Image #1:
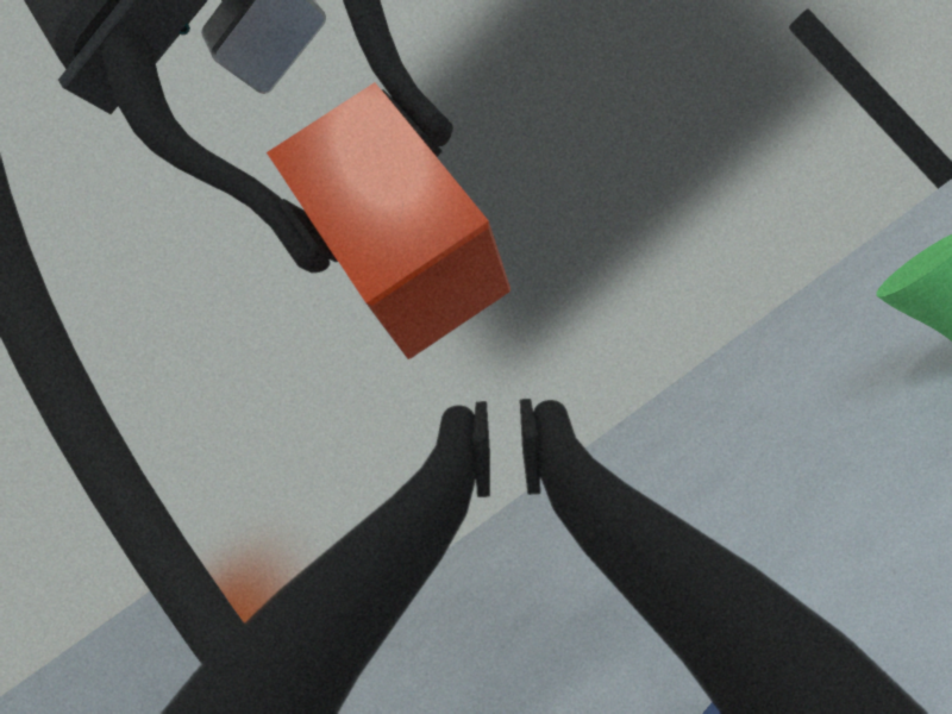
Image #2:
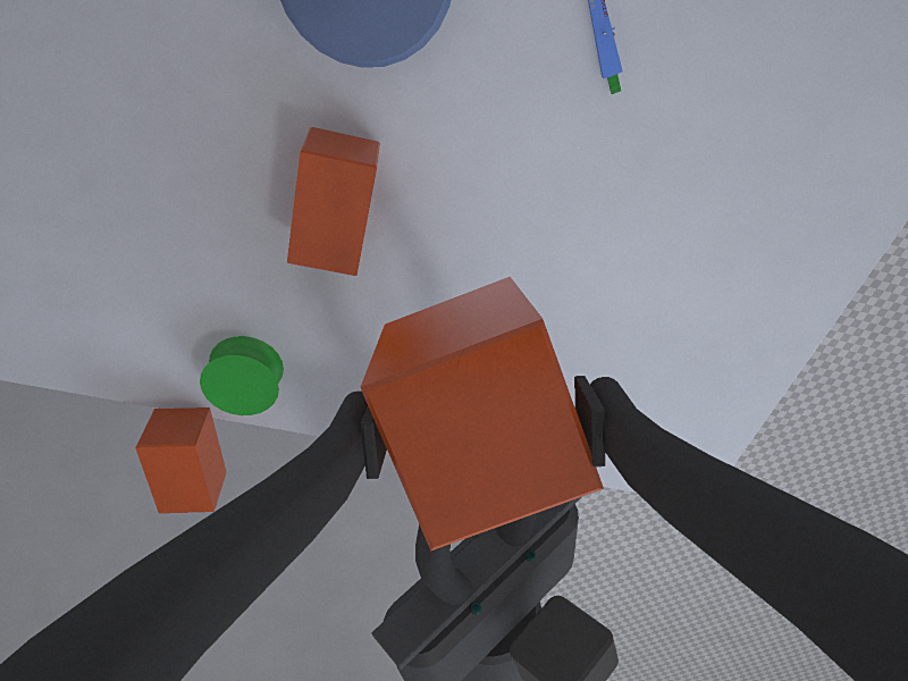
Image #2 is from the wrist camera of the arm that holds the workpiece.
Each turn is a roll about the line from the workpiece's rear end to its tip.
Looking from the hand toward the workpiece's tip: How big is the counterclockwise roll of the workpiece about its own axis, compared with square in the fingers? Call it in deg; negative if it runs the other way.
17
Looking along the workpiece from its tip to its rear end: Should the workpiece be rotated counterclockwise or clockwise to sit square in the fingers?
counterclockwise
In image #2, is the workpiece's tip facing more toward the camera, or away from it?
away
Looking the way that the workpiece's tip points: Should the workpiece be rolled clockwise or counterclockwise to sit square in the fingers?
clockwise
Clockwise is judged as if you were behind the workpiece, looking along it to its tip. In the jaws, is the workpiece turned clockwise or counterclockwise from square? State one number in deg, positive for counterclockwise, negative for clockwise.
17
